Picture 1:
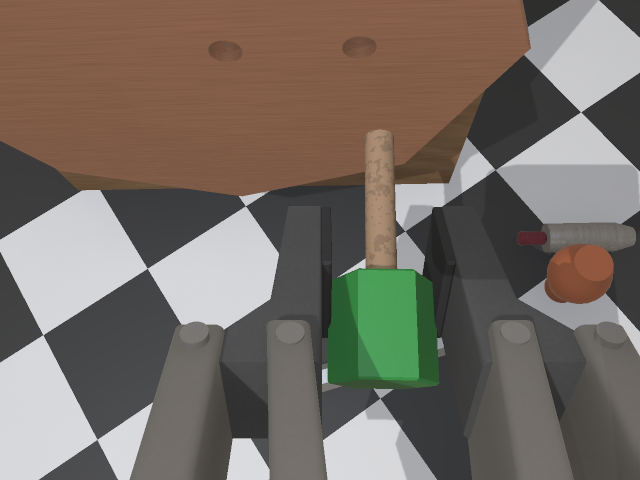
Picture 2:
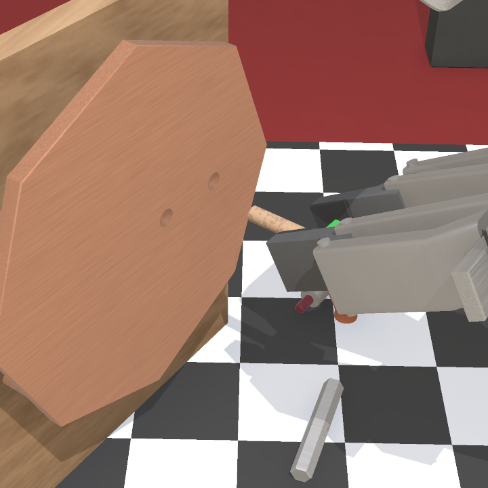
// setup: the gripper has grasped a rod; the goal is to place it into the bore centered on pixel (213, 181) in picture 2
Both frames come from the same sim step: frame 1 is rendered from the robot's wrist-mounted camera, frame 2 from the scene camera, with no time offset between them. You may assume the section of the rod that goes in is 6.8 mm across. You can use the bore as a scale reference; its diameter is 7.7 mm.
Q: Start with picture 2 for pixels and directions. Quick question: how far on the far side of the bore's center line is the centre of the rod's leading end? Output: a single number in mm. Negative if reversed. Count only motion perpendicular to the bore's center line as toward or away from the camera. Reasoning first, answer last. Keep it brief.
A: Picture 2: tip at [252, 213], bore at [213, 181]
Picture 1: tip at [379, 137], bore at [359, 47]
Let g be the gap along the axis, d the offset away from picture 2's camera, and s the offset downward in picture 2
s ≈ 5.7 mm
In picture 2 it looks 19.4 mm out along the axis: 0.87 g + 0.49 d = 19.4
In picture 1 it looks 4.0 mm across the axis (right is positive): 0.72 d - 0.69 s = 4.0
Solving: g = 16.1 mm, d = 11.0 mm
Final answer: 11.0

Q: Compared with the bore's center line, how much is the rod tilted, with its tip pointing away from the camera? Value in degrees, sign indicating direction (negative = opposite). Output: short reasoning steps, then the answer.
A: Tip at [252, 213]
10 mm back along its center line: [272, 222]
If it were straight, that would be at [273, 222]
The difference has a component of 0.1 px nearer to the camera
At about 1.07 px/mm, that's 0.1 / 1.07 = 0.1 mm
Its tail end leans asin(0.1 / 10) = 1° that way, so its tip points further from the camera
Final answer: 1
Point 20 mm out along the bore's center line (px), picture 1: [361, 126]
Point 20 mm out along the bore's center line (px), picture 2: [254, 198]
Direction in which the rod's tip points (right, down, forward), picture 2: [-0.81, -0.38, 0.46]
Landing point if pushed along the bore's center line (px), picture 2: [220, 199]
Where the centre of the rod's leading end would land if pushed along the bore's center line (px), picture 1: [376, 78]
